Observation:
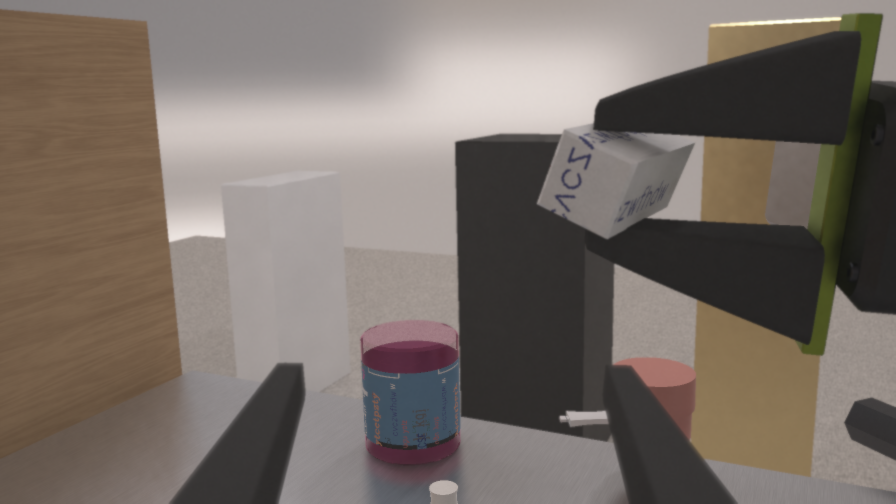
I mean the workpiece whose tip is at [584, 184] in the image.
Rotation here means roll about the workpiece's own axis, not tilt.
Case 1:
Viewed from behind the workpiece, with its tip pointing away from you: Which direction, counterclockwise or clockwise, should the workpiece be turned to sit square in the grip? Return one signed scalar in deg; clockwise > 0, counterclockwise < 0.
17
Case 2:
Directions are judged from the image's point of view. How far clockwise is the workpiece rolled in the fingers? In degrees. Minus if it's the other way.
17
